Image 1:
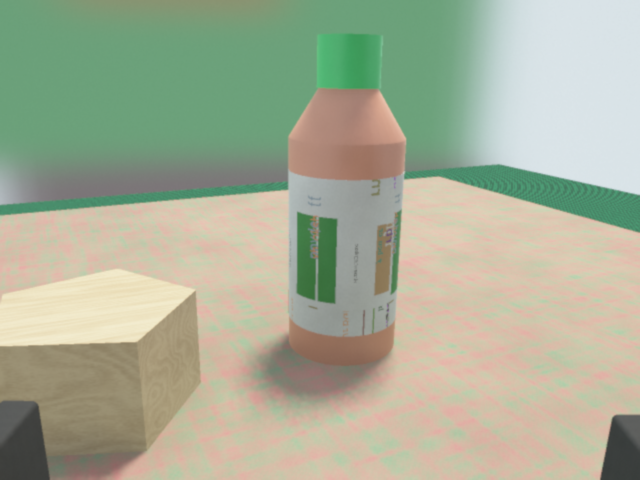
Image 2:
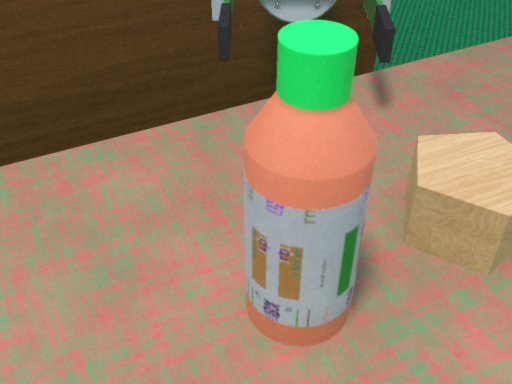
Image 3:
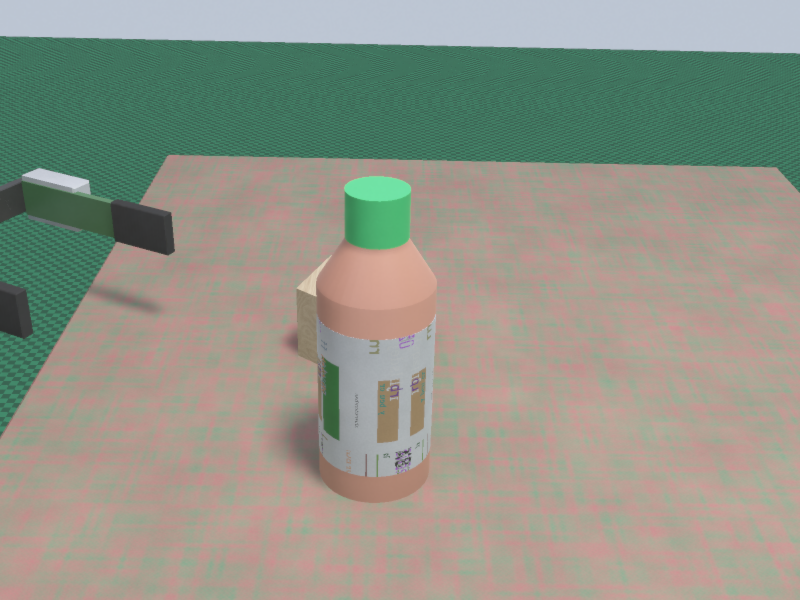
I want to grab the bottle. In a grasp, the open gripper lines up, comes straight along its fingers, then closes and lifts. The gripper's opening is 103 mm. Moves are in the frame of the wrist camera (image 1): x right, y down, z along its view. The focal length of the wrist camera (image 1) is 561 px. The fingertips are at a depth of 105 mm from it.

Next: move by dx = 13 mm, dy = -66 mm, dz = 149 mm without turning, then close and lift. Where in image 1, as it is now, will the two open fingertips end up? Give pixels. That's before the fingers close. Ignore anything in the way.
(236, 185) and (465, 189)

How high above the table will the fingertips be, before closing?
80 mm

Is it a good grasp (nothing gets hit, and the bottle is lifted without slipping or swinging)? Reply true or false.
true

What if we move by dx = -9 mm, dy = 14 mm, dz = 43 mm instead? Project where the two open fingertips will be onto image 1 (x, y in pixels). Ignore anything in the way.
(94, 446) and (484, 455)

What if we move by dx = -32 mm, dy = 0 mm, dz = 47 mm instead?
(13, 390) and (394, 398)

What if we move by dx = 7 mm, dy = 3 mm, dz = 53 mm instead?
(165, 395) and (532, 404)
